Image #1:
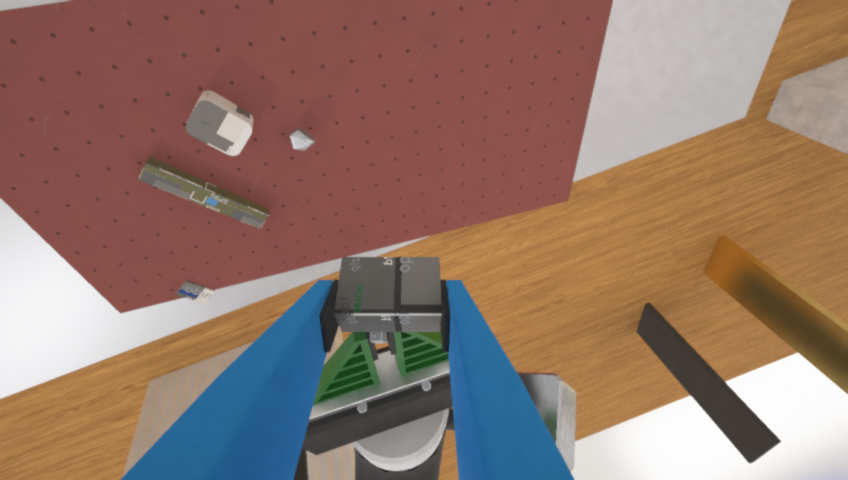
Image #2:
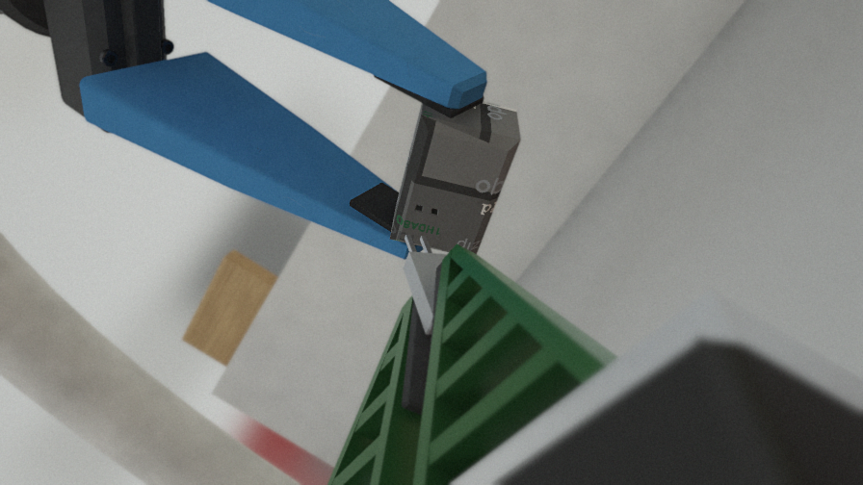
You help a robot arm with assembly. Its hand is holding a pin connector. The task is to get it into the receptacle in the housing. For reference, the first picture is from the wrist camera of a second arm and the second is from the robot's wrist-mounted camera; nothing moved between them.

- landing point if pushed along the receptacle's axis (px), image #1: [370, 321]
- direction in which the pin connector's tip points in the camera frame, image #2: [-0.27, -0.63, 0.73]
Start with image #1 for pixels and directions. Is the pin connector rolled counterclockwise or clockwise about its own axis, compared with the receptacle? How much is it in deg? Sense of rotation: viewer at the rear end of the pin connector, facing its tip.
clockwise, 4.5°
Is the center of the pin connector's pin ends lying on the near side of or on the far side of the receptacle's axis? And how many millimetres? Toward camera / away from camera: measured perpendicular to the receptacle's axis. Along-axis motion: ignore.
near side, 1 mm
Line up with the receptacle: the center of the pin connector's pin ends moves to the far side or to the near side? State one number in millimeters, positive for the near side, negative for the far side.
-1
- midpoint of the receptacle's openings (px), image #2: [427, 210]
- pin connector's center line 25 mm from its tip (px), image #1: [381, 333]
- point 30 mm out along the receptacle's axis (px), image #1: [385, 347]
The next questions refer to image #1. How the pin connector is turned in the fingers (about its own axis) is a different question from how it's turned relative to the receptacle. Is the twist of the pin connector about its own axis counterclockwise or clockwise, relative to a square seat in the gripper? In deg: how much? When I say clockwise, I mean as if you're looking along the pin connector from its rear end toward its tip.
counterclockwise, 12.7°
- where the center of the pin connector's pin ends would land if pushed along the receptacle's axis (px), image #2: [417, 218]
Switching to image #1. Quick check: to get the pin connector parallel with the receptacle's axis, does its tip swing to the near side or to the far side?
far side
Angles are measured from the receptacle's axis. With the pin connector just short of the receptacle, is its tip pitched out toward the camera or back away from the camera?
Out toward the camera
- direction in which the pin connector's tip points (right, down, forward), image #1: [-0.03, -0.27, -0.96]
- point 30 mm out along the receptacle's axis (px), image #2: [416, 307]
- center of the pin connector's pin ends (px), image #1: [372, 328]
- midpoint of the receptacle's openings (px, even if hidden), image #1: [379, 317]
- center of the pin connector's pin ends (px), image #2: [415, 237]
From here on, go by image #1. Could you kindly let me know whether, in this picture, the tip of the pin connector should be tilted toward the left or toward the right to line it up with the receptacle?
The tip should be tilted toward the right.
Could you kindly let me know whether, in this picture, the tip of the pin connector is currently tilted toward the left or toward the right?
The tip is tilted toward the left.
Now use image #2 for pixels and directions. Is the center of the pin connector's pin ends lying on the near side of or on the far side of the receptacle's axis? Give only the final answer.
far side
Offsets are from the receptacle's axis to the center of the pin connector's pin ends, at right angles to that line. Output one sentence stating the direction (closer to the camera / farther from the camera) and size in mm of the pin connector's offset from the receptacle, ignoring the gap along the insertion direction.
The pin connector is 3 mm farther from the camera.
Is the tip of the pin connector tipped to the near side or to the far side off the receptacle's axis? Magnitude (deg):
near side, 0.7°
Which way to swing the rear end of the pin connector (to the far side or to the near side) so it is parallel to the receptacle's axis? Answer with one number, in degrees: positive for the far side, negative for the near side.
-0.7
